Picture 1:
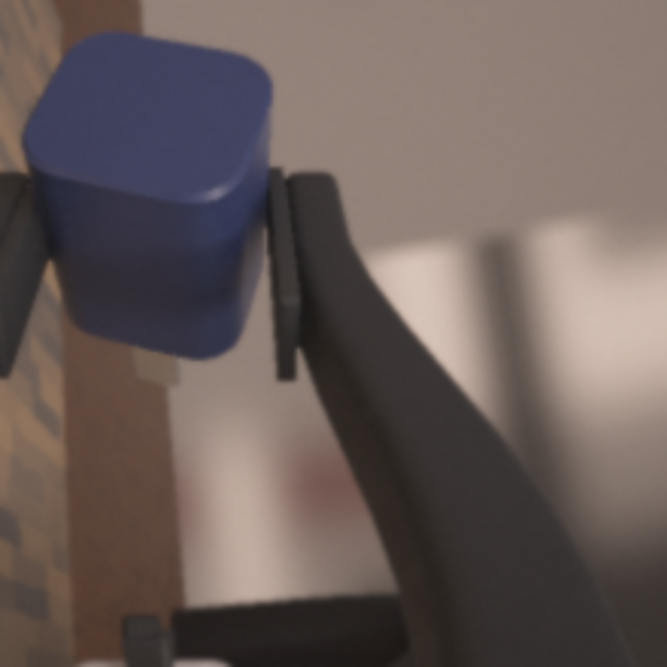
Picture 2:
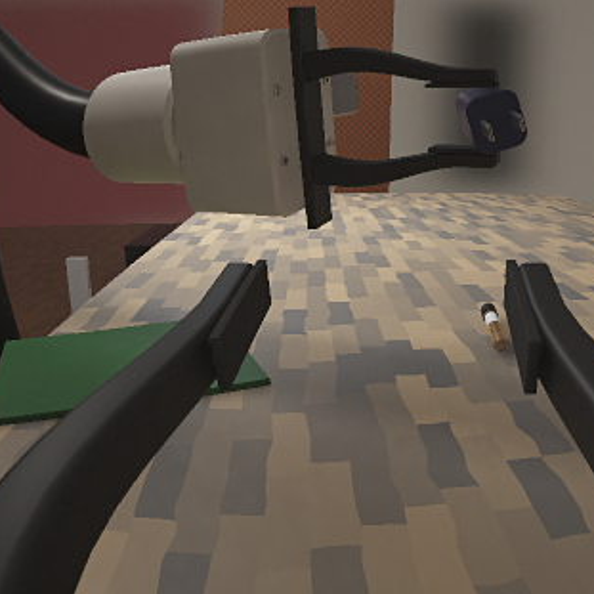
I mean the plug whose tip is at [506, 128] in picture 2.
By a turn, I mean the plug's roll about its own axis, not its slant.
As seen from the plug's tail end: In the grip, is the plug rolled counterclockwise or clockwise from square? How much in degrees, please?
15° clockwise

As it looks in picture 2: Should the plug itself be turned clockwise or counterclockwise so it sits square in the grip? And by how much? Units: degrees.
15° clockwise

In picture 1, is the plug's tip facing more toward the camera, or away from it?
away
